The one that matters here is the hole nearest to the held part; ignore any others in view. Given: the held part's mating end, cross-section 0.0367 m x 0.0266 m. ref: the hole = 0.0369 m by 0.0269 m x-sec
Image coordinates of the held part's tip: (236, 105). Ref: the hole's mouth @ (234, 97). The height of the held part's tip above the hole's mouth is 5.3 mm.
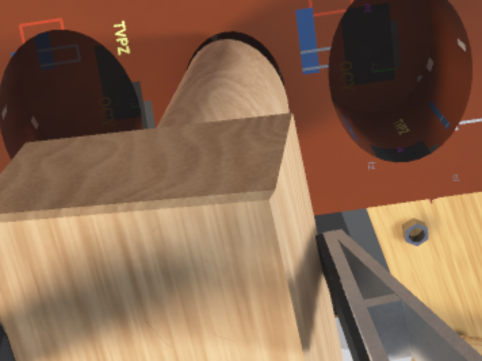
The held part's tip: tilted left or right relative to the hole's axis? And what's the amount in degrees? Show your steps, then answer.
Tip at (236, 105)
50 mm back along its center line: (198, 209)
If it were straight, that would be at (257, 200)
The difference has a component of 59.5 px left
At about 4.91 px/mm, that's 59.5 / 4.91 = 12.1 mm
Its rear end leans asin(12.1 / 50) = 14° that way, so its tip points right
=> 14° right
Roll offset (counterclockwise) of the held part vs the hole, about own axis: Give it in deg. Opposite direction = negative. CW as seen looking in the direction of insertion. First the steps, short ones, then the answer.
Across its tip, its midline runs from (187, 111) to (286, 99)
Matched to the hole, that would run from (186, 107) to (287, 103)
So it's rolled about 4° counterclockwise
=> 4
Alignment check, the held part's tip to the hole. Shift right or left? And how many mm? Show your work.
Tip at (236, 105), hole at (234, 97)
Gap along the axis ≈ 5.3 mm
Pushed straight in, it lands at (234, 97)
Its miss has a component of 0.0 px right
Scale that way ≈ 3.81 px/mm
Offset = 0.0 / 3.81 = 0.0 mm
=> 0.0 mm
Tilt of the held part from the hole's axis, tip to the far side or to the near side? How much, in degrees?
0°
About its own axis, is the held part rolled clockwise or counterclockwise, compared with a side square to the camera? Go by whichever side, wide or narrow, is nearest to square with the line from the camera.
counterclockwise
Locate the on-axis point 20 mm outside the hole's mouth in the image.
(241, 128)
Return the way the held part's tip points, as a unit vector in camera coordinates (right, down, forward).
[0.22, -0.33, 0.92]
